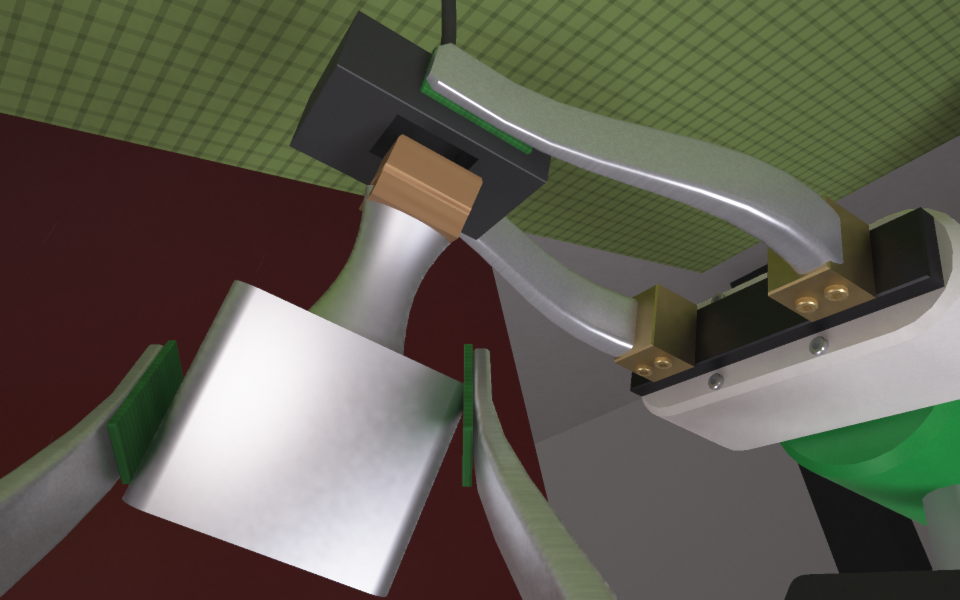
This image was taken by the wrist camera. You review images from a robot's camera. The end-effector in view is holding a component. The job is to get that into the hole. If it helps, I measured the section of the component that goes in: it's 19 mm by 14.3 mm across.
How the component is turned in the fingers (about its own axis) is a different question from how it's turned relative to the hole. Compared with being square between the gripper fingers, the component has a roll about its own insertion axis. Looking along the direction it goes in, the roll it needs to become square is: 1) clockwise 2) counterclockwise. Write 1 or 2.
2
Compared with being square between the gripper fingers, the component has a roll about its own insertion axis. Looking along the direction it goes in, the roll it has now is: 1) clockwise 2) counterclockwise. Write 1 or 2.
1
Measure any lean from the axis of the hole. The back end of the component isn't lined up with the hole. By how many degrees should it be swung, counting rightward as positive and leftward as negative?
+9°
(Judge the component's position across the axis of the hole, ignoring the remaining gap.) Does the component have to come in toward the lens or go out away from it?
out
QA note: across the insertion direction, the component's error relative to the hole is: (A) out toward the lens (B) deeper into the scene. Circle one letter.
A
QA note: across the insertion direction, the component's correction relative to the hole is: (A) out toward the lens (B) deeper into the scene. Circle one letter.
B
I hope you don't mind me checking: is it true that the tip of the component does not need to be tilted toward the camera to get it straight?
Yes
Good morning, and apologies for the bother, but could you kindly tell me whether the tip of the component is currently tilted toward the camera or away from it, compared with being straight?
Toward
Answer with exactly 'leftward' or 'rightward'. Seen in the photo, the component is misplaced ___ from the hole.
rightward
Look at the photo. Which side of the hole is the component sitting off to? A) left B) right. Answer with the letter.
B
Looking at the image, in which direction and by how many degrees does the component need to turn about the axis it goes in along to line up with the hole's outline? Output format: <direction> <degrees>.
clockwise 6
